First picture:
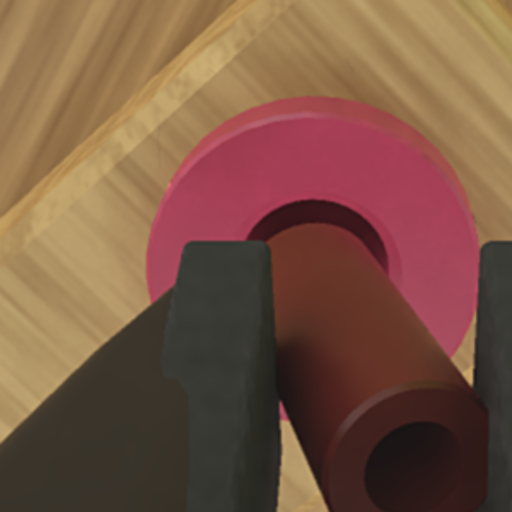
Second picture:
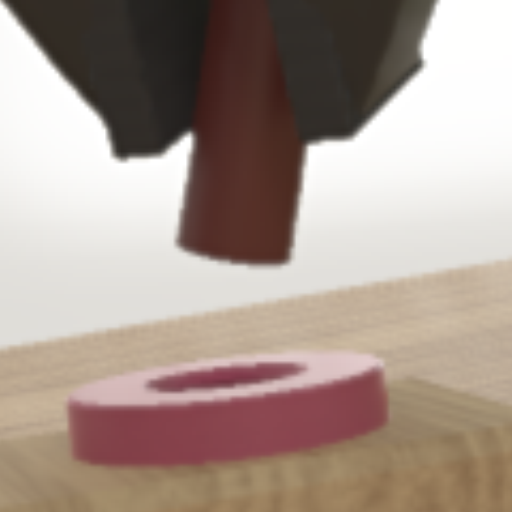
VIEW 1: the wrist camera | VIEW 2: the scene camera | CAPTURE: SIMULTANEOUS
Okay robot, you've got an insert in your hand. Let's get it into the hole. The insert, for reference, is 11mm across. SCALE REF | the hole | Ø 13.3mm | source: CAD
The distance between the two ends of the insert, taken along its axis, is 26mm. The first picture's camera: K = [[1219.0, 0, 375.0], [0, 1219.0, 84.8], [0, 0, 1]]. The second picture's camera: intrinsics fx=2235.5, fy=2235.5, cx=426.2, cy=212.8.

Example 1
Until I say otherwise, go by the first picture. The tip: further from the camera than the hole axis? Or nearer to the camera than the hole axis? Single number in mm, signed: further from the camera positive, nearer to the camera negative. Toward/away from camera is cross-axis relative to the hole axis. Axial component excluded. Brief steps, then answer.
The first picture: tip at (309, 289), hole at (313, 275)
The second picture: tip at (233, 251), hole at (225, 376)
Let g be the gap along the axis, d the offset away from the first picture's camera, and s the offset to the right in the first picture
s ≈ -0.2 mm
In the first picture it looks 1.1 mm out along the axis: 0.4 g + 0.92 d = 1.1
In the second picture it looks 11.5 mm out along the axis: 0.99 g - 0.11 d - 0.07 s = 11.5
Solving: g = 11.2 mm, d = -3.7 mm
Final answer: -3.7
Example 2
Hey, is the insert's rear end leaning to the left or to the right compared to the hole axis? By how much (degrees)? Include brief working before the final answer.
Tip at (309, 289)
20 mm back along its center line: (384, 416)
If it were straight, that would be at (292, 423)
The difference has a component of 90.0 px to the right
At about 16.07 px/mm, that's 90.0 / 16.07 = 5.6 mm
Its rear end leans asin(5.6 / 20) = 16° that way, so its tip points to the left
Final answer: Right, 16 degrees
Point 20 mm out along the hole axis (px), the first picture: (299, 387)
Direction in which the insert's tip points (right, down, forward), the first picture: [-0.28, -0.24, 0.93]
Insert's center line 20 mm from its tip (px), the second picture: (265, 41)
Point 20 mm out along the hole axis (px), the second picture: (202, 161)
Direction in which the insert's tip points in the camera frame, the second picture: [-0.16, 0.97, 0.17]
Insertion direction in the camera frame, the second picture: [0.10, 0.99, 0.07]
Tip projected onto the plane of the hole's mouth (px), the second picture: (245, 370)
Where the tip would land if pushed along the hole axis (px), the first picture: (316, 235)
